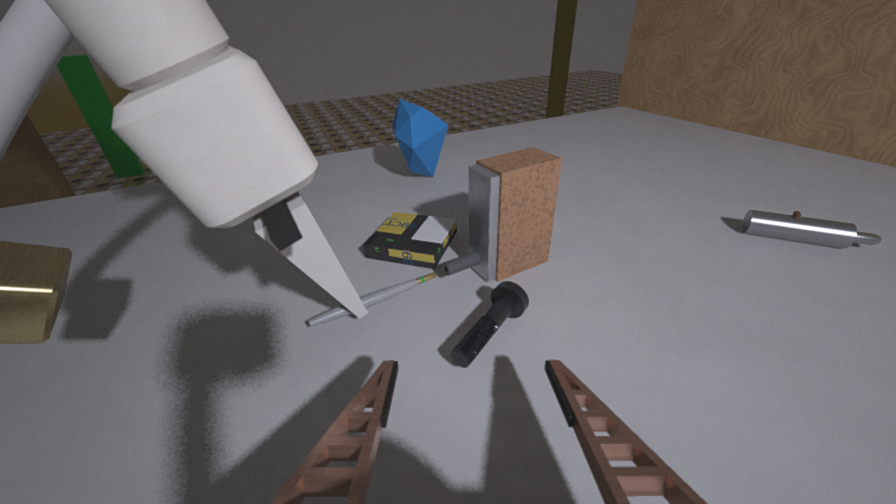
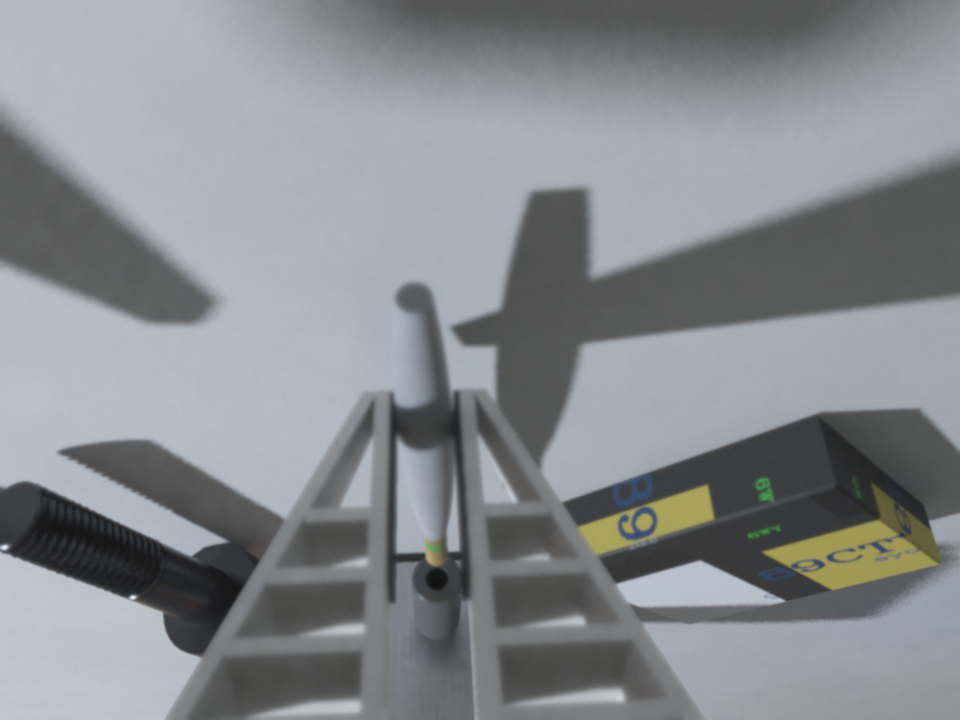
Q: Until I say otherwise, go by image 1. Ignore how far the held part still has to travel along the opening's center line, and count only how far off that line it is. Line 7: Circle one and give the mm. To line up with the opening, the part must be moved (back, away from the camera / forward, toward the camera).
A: Forward, toward the camera, 1 mm
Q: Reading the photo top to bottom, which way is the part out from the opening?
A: Toward the bottom
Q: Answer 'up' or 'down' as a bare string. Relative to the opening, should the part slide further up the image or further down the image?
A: up
